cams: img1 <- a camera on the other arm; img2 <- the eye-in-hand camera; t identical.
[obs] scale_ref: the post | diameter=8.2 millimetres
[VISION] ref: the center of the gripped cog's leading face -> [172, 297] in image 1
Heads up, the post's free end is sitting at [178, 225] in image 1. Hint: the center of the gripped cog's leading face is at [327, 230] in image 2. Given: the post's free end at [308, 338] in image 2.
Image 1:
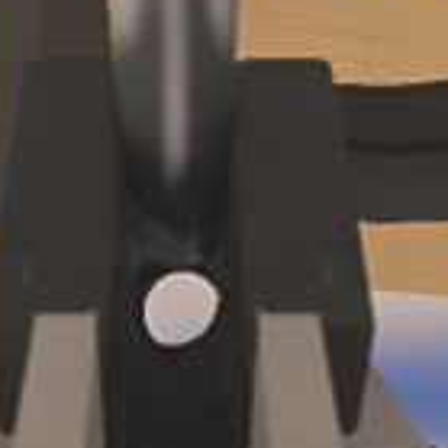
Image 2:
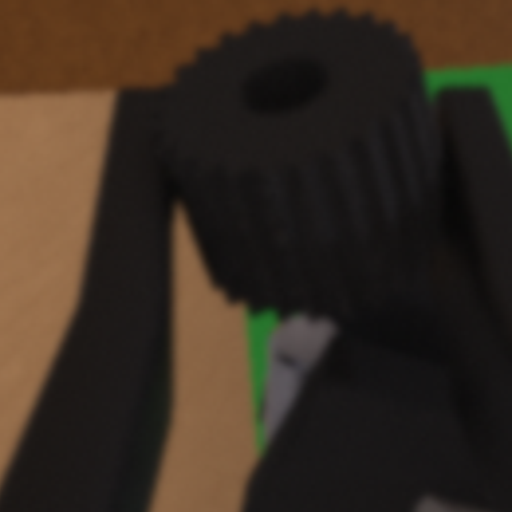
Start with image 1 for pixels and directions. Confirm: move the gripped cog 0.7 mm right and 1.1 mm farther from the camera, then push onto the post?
Not yet. Tilt the gripped cog's rear end 3° left and 16° closer to the camera, pivoting on its leading end. Then make that move, and guide it straight on.
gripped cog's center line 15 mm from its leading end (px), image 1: [181, 309]
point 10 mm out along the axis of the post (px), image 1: [178, 269]
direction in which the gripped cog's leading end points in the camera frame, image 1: [-0.06, -0.33, -0.94]
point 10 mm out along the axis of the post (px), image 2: [313, 267]
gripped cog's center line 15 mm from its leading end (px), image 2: [291, 110]
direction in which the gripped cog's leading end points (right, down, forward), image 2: [0.28, 0.85, 0.44]
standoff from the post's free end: 14.3 mm
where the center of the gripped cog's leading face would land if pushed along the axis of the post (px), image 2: [319, 335]
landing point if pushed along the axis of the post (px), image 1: [170, 237]
